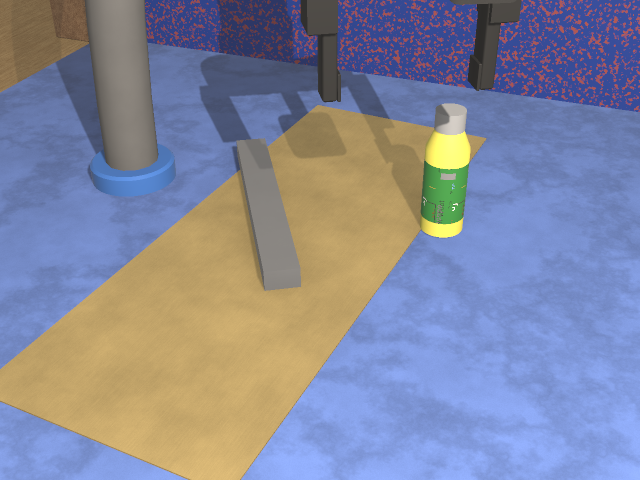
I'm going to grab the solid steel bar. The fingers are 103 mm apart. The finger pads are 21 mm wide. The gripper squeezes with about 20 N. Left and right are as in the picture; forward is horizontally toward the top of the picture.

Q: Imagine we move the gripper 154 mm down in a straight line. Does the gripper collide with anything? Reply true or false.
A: false
